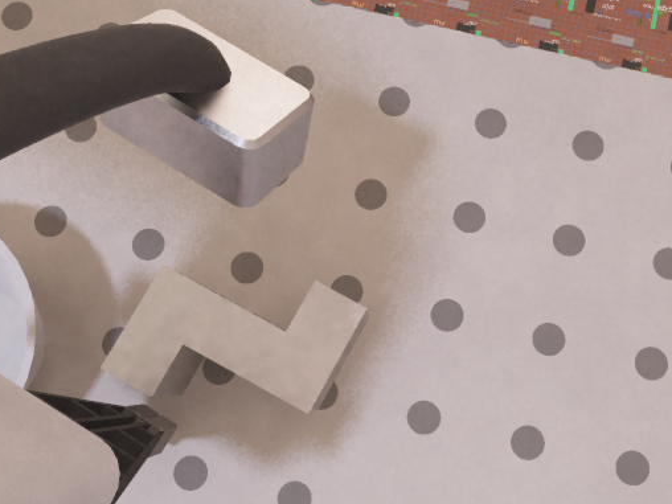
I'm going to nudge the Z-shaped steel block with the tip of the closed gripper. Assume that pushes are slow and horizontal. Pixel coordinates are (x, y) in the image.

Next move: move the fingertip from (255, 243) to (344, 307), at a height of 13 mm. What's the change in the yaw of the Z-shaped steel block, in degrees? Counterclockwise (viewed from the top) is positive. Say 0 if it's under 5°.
-22
